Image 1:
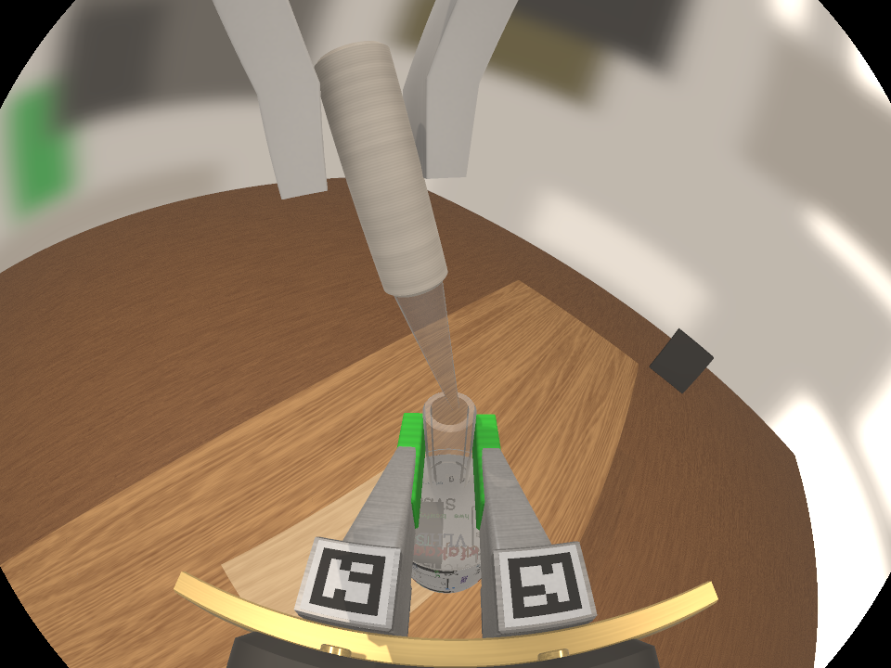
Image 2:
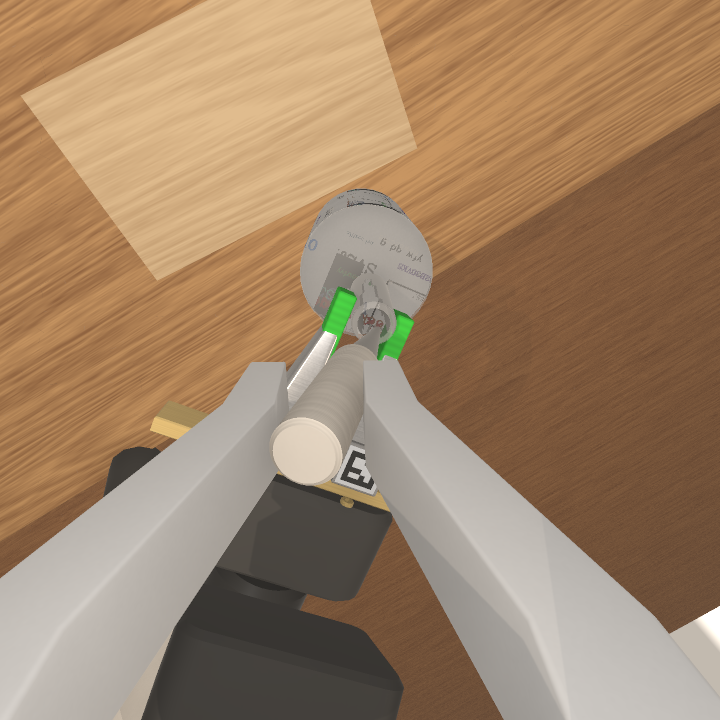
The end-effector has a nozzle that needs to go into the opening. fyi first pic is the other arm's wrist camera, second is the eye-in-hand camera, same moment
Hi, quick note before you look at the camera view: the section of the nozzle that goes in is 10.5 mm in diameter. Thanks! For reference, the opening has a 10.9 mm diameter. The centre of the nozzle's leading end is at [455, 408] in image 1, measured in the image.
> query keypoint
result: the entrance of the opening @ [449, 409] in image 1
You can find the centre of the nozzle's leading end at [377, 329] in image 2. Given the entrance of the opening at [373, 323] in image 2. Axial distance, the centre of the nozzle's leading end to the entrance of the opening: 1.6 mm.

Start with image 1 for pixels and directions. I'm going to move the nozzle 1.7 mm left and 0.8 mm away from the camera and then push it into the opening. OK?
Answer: Not yet. Tilt the nozzle's back end 13 degrees right, pivoting on its tip. Then make that move, and push it straight in.
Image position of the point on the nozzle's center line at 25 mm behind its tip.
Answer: [432, 335]
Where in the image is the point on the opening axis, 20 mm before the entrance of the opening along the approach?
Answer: [450, 354]
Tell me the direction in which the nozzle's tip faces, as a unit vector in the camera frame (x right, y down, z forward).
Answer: [0.22, 0.79, 0.58]
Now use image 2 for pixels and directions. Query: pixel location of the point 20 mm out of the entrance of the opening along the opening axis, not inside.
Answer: [377, 346]
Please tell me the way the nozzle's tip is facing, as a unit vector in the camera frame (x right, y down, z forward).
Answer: [0.19, -0.29, 0.94]
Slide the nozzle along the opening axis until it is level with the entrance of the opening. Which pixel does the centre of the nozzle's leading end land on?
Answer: [377, 327]
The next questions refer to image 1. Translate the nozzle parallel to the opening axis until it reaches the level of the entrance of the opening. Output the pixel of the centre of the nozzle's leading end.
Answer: [455, 411]
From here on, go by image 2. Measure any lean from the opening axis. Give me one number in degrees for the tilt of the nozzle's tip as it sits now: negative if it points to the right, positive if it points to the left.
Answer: -11°
